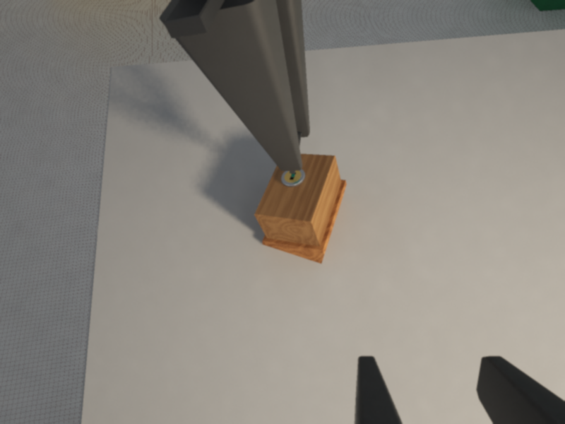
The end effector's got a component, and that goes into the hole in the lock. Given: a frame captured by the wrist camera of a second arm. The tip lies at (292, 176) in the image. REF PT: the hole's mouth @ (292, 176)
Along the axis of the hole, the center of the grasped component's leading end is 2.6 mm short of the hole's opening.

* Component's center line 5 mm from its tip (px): (293, 172)
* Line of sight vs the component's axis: 28 degrees
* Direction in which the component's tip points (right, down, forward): [-0.03, 0.38, 0.93]
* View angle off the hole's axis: 45 degrees
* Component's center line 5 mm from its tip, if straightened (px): (291, 171)
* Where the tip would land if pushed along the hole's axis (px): (293, 178)
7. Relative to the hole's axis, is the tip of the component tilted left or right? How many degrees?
12 degrees left
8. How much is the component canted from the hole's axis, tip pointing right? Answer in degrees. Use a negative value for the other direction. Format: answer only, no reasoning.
-12
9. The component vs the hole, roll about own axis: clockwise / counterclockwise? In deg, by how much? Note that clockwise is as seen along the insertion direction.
Unclear from this view: somewhere between 12 degrees clockwise and 25 degrees counterclockwise. A closer look or another angle would help.
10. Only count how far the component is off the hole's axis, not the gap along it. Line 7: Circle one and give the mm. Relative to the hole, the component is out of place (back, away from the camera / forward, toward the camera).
Forward, toward the camera, 2.6 mm
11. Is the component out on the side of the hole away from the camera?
No
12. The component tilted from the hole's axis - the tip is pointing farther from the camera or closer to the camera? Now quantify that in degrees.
Unclear from this view: somewhere between 6 degrees closer and 27 degrees farther. A closer look or another angle would help.
